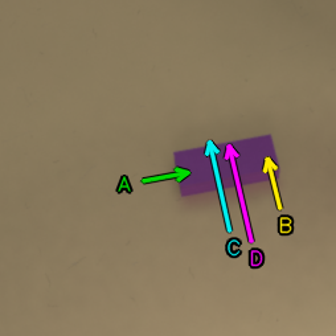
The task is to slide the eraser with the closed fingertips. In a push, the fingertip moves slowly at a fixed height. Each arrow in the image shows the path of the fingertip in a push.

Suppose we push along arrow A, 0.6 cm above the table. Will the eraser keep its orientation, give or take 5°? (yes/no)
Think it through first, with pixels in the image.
The push goes from [143, 180] to [187, 172].
In the image, it goes mostly right.
The center of mass is at [226, 165].
The push's line passes through the center of mass.
Pushing right, through the center of mass, slides it with almost no turn.
Answer: yes
